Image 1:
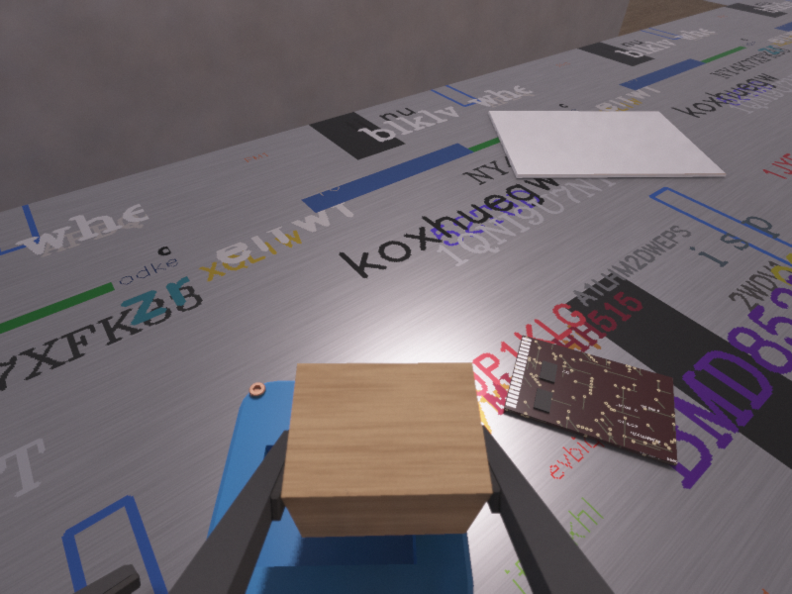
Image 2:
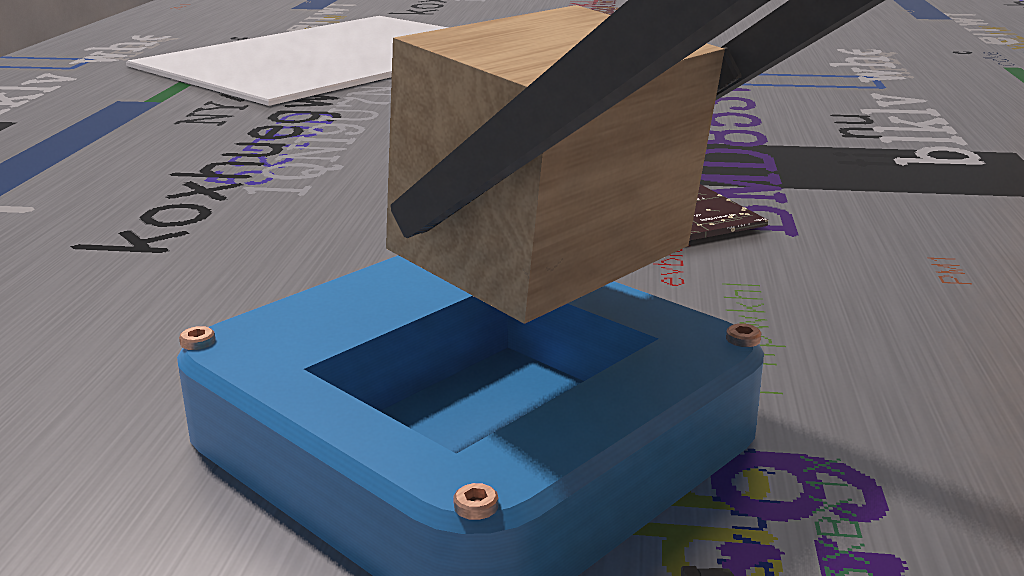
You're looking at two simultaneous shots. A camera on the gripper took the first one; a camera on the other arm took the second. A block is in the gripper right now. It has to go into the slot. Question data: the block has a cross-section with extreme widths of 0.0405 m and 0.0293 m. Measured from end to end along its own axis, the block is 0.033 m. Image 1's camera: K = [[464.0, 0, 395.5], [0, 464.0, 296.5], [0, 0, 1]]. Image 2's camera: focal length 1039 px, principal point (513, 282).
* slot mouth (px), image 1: (334, 499)
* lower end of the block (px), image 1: (383, 474)
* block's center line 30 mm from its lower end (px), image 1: (386, 429)
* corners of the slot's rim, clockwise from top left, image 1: (265, 445), (411, 443), (416, 564), (242, 567)
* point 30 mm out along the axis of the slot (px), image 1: (325, 448)
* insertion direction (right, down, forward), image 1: [-0.02, 0.71, 0.70]
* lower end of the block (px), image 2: (541, 247)
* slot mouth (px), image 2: (485, 353)
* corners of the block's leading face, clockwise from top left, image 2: (385, 248), (555, 188), (688, 246), (524, 324)
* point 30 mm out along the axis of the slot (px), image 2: (482, 170)
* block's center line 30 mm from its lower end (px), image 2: (562, 64)
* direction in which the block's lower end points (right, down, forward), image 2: [-0.09, 0.88, 0.47]
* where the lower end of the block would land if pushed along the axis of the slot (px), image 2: (541, 322)
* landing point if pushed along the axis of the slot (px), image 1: (383, 495)

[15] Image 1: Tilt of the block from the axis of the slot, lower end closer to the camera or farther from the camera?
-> farther

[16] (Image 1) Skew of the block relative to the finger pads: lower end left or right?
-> left

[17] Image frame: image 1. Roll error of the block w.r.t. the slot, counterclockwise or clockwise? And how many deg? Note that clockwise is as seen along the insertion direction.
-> counterclockwise, 1°
